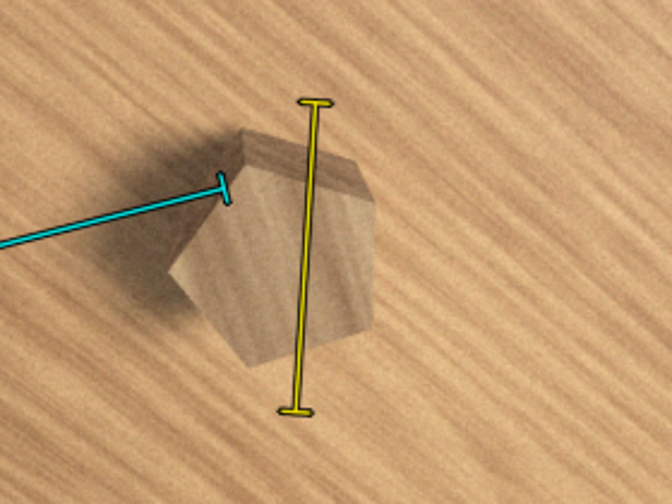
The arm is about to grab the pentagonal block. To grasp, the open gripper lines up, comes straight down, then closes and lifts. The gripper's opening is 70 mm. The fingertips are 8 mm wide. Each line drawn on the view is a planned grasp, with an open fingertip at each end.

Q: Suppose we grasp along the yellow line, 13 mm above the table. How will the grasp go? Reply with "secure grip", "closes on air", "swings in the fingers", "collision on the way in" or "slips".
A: secure grip
